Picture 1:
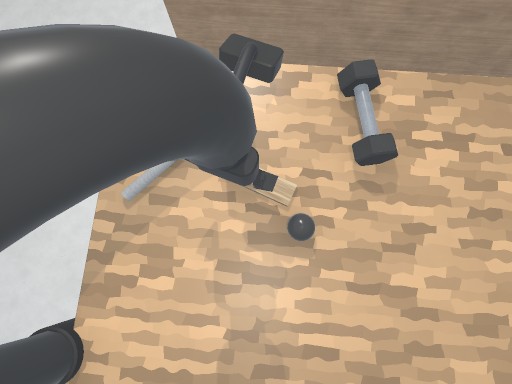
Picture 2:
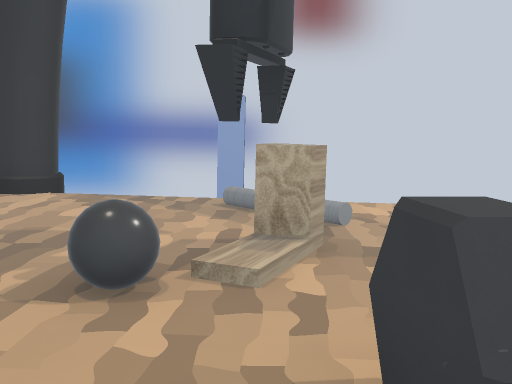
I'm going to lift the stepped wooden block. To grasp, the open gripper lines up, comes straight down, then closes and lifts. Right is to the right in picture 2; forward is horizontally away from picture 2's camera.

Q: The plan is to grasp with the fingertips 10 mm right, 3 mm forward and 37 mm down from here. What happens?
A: It's held firmly, and lifts cleanly.
